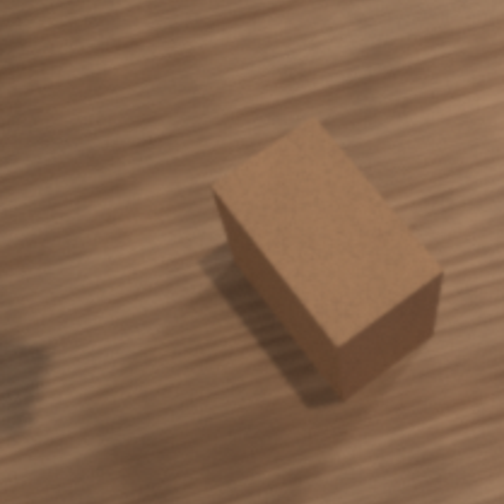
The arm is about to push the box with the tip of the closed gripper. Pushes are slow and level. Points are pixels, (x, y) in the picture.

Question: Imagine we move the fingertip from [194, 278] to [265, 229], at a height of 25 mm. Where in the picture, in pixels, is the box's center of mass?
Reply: [329, 265]

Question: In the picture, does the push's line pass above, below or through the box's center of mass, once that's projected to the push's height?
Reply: Above it

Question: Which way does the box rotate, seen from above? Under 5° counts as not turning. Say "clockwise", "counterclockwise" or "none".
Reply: clockwise
